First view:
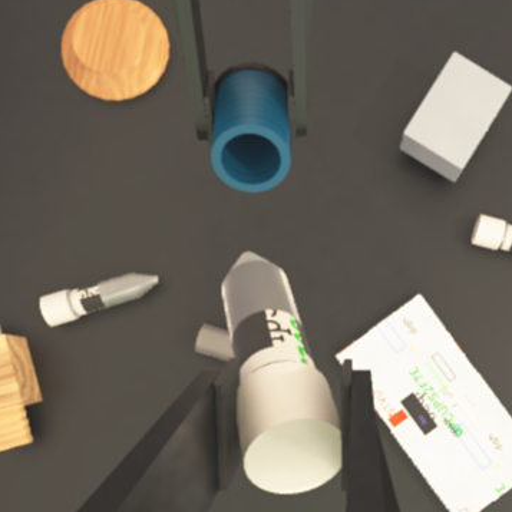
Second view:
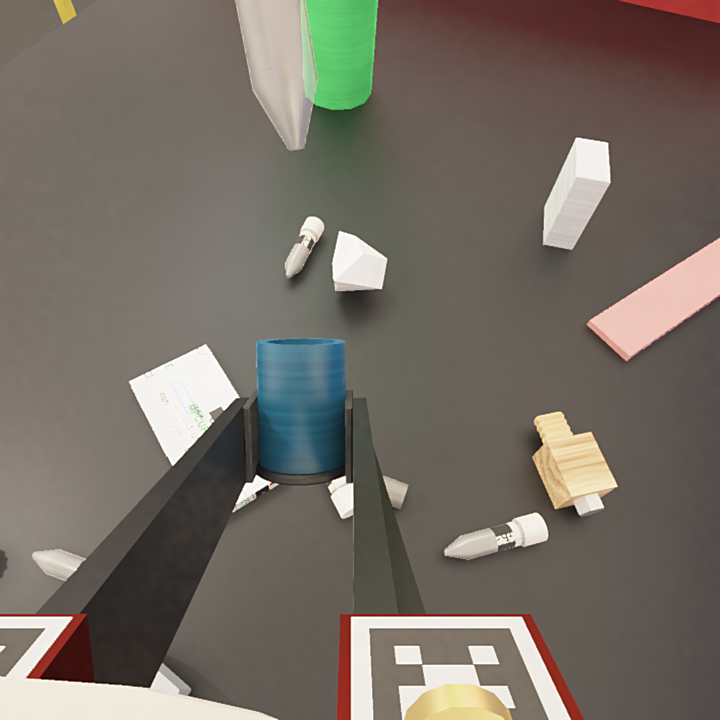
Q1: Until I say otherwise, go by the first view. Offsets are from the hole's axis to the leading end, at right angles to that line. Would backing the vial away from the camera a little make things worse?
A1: No

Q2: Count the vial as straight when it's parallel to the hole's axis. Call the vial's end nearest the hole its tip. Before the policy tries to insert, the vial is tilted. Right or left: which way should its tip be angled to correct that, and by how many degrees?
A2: Right, 8.0 degrees

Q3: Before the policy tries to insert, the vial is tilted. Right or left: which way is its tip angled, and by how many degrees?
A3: Left, 8.0 degrees

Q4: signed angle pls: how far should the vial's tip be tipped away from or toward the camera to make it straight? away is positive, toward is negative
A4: -10.5°

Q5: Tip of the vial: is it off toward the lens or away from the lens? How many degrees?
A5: Away from the lens, 10.5°

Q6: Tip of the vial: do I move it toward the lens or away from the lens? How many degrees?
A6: Toward the lens, 10.5°
